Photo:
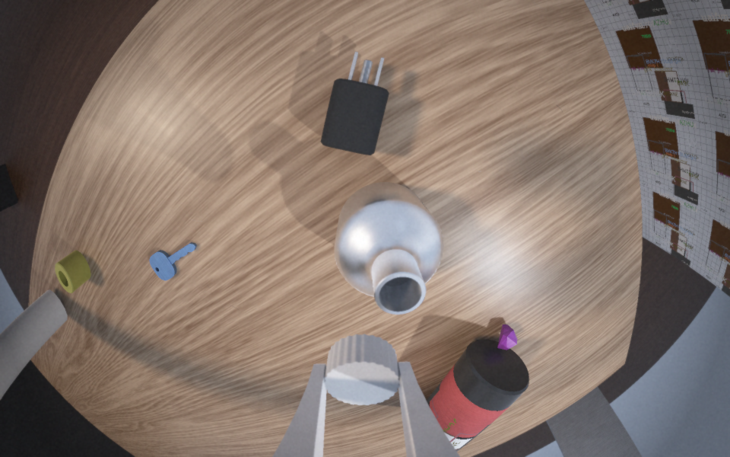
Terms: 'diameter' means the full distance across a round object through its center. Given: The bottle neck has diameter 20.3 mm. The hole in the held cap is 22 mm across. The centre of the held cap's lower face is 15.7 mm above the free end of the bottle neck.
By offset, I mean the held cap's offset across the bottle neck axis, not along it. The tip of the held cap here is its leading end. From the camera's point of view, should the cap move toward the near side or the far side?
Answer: Toward the near side.
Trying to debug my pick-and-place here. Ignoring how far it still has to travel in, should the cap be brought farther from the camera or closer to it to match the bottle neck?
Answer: Closer
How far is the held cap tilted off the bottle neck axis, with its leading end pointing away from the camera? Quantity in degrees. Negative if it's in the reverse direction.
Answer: +2
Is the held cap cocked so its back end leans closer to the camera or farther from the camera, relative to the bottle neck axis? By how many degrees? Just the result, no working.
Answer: 2 degrees closer
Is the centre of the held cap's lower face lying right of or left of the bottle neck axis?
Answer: left
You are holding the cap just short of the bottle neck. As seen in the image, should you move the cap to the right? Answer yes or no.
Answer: Yes
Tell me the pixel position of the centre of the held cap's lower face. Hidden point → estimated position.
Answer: (362, 358)
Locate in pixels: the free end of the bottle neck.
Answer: (400, 295)
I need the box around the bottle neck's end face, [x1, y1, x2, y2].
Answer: [375, 273, 425, 314]
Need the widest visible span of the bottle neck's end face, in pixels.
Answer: 51
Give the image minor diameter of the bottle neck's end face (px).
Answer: 40
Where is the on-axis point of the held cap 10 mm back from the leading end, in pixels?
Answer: (362, 379)
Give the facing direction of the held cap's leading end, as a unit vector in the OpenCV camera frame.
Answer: [0.00, -0.34, 0.94]
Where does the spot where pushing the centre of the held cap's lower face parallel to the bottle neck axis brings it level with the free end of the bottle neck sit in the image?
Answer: (361, 330)
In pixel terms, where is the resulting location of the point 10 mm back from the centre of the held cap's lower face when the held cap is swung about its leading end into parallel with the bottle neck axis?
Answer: (362, 379)
